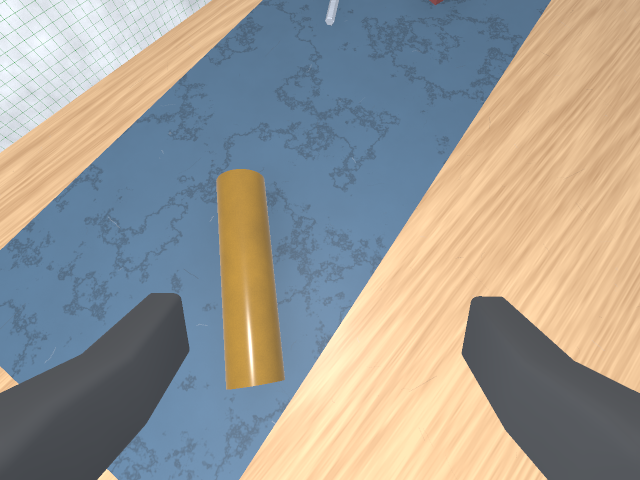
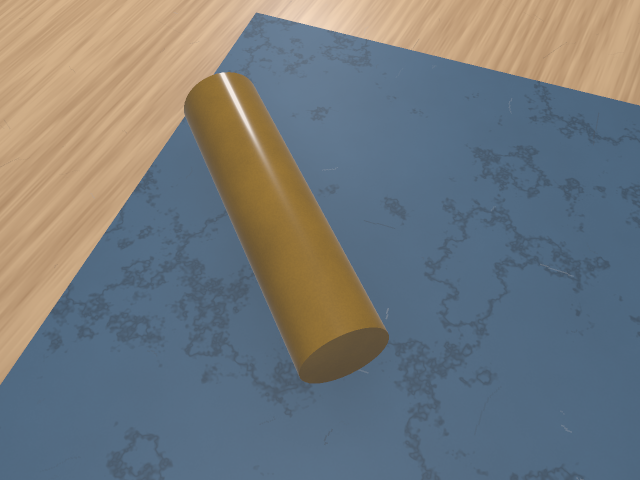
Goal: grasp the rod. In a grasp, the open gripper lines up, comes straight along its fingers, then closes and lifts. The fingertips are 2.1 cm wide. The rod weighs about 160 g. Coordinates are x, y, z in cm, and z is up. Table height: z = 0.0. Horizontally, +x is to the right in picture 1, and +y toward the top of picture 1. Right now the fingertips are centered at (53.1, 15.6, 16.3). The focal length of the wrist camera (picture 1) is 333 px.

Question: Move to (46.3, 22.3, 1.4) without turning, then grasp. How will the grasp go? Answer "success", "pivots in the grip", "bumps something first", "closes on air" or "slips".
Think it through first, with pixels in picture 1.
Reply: Open fingertips: (186, 254) and (288, 255)
Their height above the table: 1.4 cm
Way in: clear.
The fingers overlap it by 4.1 cm from their tips.
Width at the pads: 4.1 cm
Once gripped, the pads press on it about 10° from head-on.
Weight: about 160 g
Center of mass: (247, 272)
The pads can hold that.
Answer: success

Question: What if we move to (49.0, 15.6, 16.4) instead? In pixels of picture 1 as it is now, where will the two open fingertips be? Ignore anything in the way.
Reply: (43, 324) and (324, 327)
